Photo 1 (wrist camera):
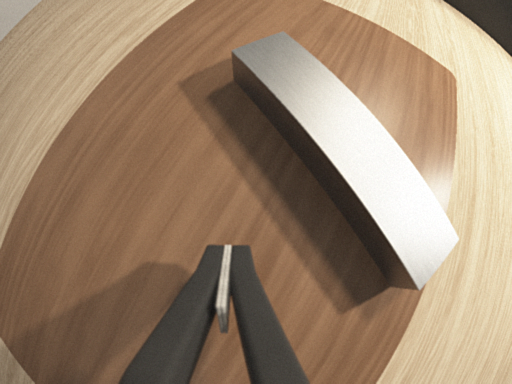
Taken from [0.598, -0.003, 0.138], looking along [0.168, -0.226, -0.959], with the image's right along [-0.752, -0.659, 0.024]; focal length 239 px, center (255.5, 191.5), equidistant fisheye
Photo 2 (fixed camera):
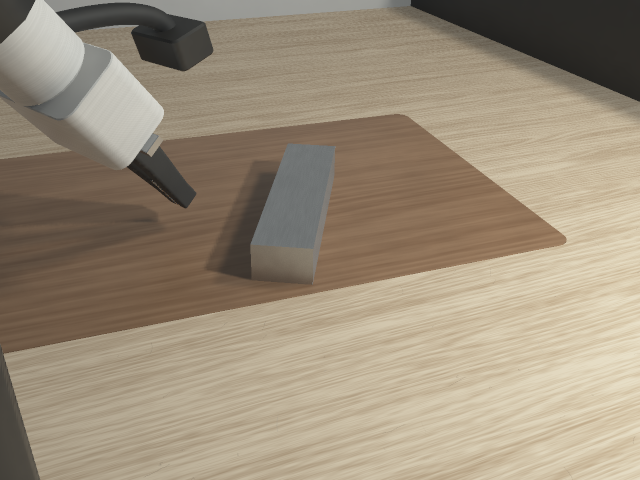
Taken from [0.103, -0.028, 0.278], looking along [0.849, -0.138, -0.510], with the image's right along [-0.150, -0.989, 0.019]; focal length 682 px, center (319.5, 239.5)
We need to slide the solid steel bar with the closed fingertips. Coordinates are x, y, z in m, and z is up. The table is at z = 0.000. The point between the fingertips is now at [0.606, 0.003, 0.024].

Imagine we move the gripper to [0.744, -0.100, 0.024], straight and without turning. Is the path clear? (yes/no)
yes

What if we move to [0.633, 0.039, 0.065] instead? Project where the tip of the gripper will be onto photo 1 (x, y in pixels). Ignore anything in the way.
[96, 273]

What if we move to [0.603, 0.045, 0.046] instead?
[160, 336]
